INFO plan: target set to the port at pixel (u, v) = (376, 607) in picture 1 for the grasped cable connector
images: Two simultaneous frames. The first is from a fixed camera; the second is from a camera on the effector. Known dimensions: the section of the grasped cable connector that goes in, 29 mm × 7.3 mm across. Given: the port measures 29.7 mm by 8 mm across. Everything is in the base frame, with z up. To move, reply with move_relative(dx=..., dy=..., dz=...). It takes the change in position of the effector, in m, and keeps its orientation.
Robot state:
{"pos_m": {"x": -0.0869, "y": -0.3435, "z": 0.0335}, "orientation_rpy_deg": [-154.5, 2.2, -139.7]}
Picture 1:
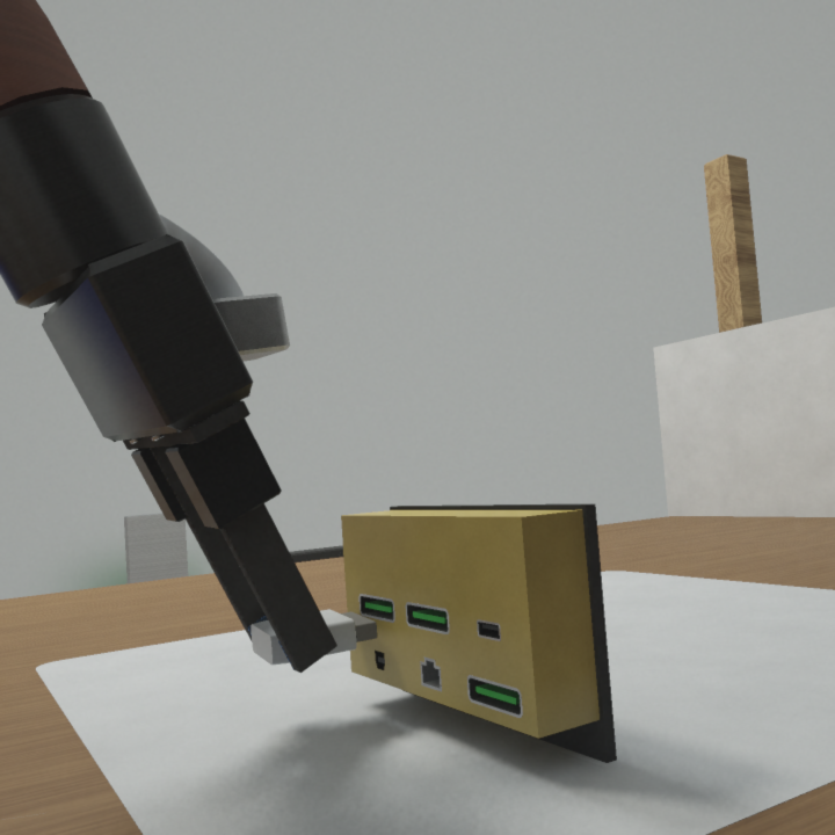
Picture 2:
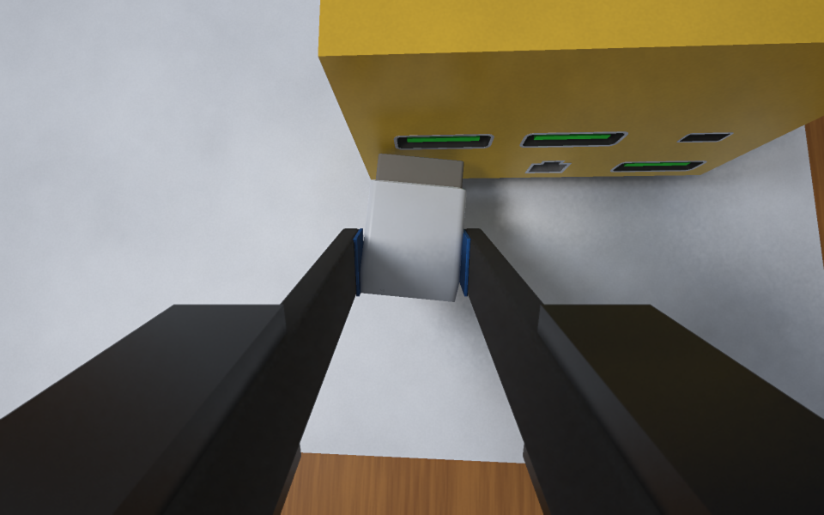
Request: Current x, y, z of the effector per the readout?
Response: {"x": -0.0869, "y": -0.3435, "z": 0.0335}

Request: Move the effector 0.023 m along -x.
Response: move_relative(dx=-0.0230, dy=0.0000, dz=0.0000)

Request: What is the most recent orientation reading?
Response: [-154.5, 2.2, -139.7]
